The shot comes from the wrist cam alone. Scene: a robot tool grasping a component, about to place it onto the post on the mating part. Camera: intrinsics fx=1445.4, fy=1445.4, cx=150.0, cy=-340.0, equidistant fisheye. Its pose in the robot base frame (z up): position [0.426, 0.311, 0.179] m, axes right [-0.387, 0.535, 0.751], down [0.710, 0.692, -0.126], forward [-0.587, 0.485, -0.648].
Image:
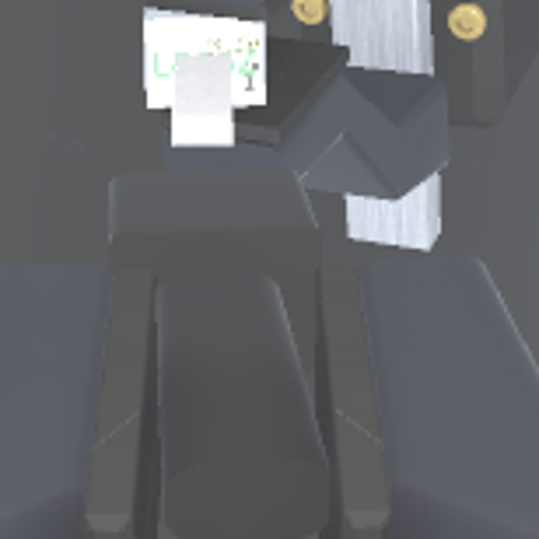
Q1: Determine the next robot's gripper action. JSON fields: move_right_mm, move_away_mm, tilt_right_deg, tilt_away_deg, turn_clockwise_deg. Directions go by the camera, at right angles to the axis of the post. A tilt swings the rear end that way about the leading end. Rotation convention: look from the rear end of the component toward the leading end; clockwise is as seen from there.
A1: {"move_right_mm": -0.7, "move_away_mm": 2.9, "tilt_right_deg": -4, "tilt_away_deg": 5, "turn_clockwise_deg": 0}

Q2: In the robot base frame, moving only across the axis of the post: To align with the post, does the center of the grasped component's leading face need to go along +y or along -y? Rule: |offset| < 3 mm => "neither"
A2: neither

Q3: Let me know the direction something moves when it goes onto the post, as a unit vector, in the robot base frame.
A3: [-0.64, 0.48, -0.60]

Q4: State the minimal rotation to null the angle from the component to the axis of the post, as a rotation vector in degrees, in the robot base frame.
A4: [1, 6, 4]

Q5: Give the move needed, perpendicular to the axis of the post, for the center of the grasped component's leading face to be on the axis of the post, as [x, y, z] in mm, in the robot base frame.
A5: [2.3, 1.7, -1.1]

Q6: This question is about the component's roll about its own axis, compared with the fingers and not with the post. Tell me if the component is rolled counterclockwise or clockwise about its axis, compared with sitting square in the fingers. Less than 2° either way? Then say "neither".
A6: neither
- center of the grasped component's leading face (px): [205, 239]
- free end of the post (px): [201, 133]
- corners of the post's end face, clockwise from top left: [176, 125], [225, 124], [226, 141], [177, 142]
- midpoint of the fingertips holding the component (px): [236, 369]
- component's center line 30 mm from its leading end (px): [238, 438]
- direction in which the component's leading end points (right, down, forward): [-0.02, 0.05, 1.00]
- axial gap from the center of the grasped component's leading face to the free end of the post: 28 mm
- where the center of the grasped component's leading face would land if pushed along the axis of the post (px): [210, 102]
